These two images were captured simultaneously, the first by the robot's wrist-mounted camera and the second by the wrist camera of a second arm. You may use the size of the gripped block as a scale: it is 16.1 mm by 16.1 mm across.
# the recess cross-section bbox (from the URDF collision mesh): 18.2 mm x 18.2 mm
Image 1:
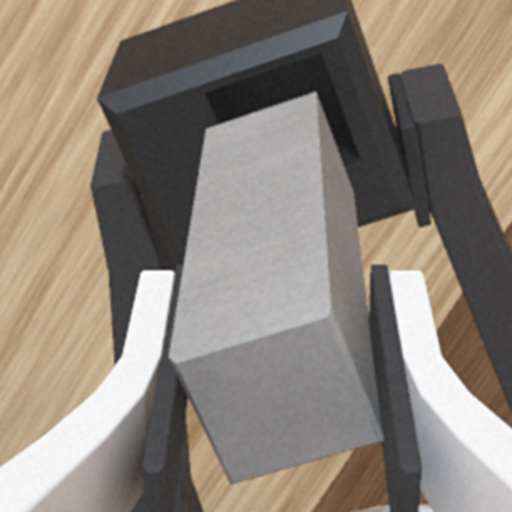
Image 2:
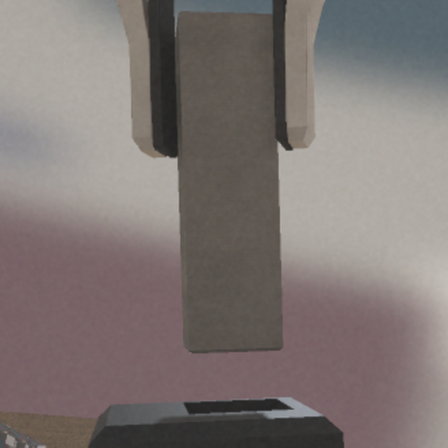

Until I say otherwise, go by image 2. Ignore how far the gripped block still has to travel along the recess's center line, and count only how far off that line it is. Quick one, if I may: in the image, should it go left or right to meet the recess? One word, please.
right
